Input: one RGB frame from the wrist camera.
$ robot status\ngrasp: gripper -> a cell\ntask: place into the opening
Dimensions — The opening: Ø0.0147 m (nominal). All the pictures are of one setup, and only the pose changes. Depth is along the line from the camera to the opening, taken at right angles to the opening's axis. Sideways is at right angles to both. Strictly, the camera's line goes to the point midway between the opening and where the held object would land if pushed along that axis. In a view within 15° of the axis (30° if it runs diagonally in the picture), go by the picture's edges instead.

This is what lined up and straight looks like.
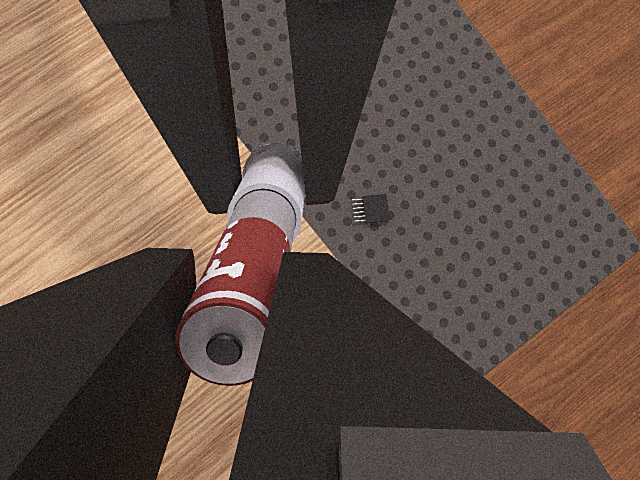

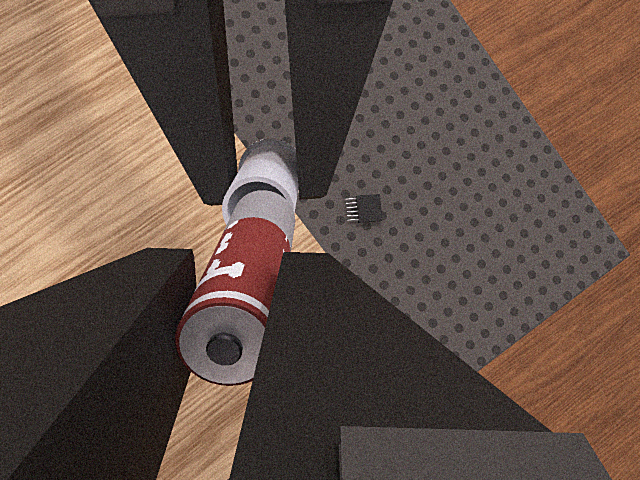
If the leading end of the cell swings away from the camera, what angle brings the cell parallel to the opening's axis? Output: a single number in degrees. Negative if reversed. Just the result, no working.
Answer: 0
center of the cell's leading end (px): (264, 219)
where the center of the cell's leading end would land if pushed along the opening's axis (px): (266, 212)
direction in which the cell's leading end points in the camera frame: [0.01, -0.39, 0.92]

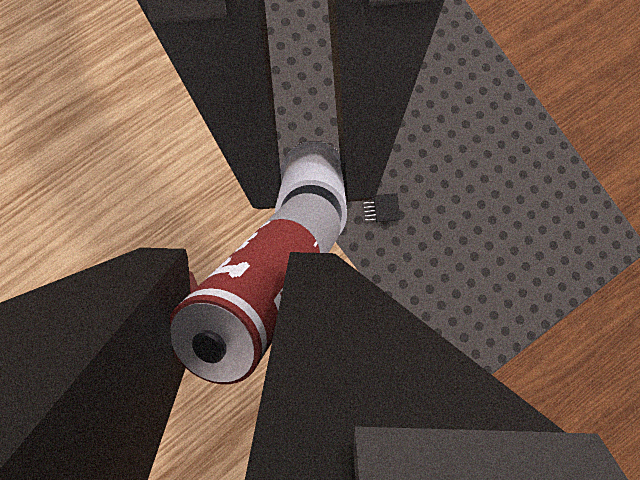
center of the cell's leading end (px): (310, 222)
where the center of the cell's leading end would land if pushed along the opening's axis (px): (311, 214)
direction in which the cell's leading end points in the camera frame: [0.26, -0.37, 0.89]

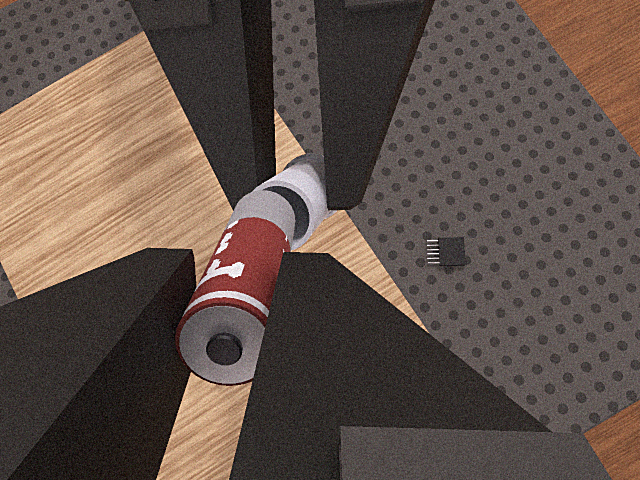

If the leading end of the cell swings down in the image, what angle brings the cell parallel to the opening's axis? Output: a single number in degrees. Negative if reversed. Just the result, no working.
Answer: +6
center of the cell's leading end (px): (264, 219)
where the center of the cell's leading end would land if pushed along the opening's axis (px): (268, 216)
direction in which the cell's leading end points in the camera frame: [0.01, -0.39, 0.92]

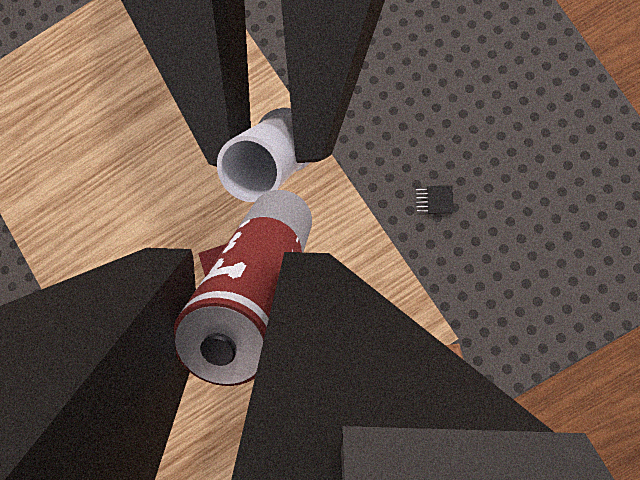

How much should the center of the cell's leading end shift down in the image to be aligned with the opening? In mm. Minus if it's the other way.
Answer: -7.3

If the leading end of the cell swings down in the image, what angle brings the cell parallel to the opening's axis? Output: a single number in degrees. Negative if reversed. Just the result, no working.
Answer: 0
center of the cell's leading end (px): (281, 219)
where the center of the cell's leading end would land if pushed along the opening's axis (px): (296, 200)
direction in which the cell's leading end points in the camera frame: [0.10, -0.40, 0.91]

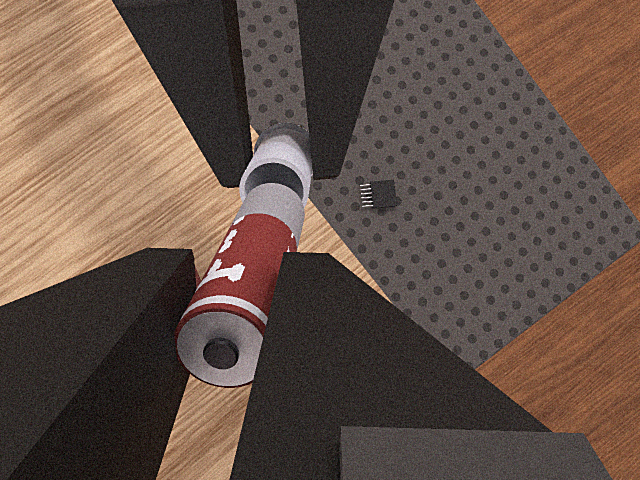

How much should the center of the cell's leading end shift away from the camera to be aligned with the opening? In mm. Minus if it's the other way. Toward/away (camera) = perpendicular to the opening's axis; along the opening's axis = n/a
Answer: -0.6

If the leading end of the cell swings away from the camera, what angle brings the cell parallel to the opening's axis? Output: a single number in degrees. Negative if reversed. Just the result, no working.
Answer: +2
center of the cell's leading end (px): (273, 212)
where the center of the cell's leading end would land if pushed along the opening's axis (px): (278, 195)
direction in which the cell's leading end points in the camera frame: [0.06, -0.44, 0.90]

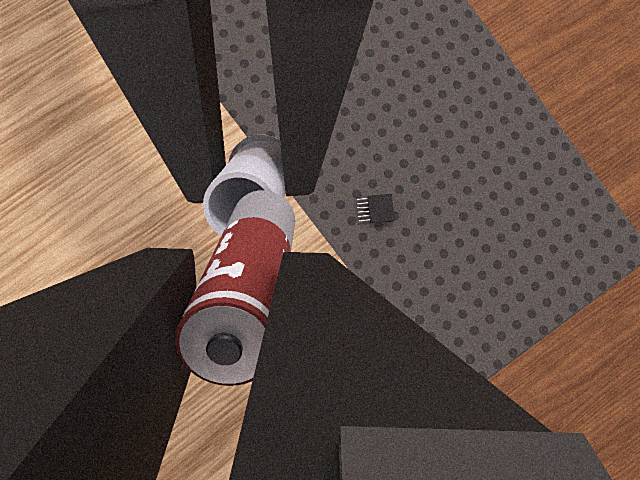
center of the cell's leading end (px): (264, 219)
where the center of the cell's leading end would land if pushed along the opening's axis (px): (264, 218)
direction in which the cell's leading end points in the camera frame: [0.01, -0.39, 0.92]

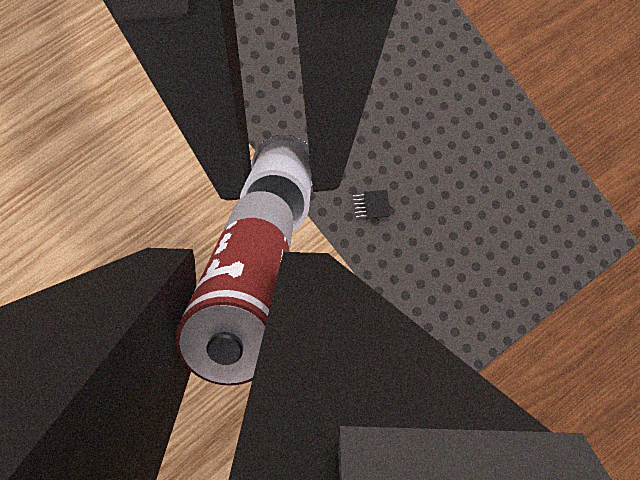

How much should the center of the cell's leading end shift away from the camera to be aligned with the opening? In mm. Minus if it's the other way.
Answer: -1.4

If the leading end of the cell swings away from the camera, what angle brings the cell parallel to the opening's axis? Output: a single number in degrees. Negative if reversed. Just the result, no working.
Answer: -1
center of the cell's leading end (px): (262, 220)
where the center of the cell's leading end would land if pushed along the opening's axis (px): (266, 207)
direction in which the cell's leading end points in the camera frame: [0.00, -0.39, 0.92]
